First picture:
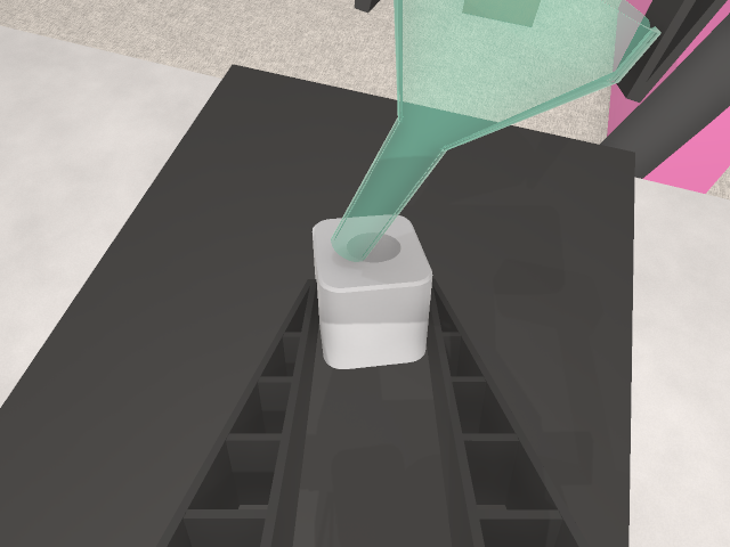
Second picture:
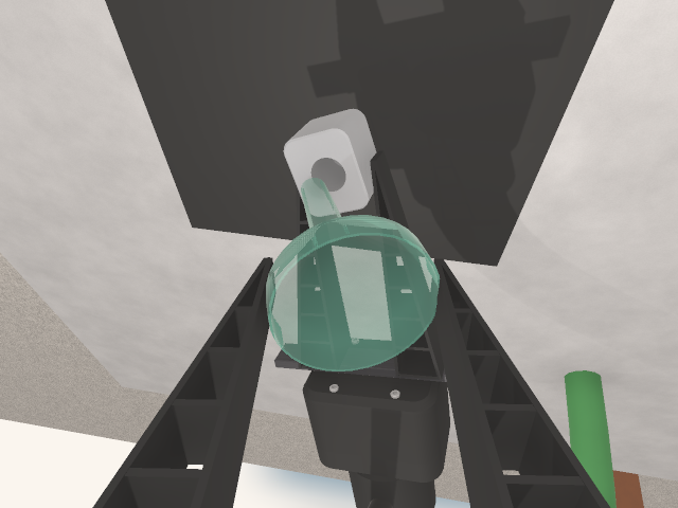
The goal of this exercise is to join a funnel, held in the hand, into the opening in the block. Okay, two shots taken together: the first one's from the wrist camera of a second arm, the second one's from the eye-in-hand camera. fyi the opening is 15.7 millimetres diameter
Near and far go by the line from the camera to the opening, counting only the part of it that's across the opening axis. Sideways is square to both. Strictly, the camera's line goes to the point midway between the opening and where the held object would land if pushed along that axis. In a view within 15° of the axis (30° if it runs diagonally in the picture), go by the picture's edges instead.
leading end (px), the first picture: [349, 247]
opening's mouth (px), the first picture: [373, 247]
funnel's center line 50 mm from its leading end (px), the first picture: [449, 92]
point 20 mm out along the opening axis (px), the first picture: [374, 183]
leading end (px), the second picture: [313, 189]
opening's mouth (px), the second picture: [328, 175]
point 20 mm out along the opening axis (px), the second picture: [313, 194]
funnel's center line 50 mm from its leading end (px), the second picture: [336, 251]
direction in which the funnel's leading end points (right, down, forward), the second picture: [-0.20, -0.55, 0.81]
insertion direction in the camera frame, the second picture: [0.28, -0.52, 0.81]
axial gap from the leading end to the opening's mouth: 3 mm
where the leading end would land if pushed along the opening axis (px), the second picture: [315, 186]
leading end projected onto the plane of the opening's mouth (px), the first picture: [349, 256]

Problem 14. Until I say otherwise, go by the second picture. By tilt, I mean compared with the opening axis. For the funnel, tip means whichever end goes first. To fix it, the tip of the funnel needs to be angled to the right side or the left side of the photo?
It needs to be angled to the right side.

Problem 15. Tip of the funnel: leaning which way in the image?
Left

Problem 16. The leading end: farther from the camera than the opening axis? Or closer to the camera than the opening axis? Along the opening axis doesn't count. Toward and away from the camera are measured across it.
farther
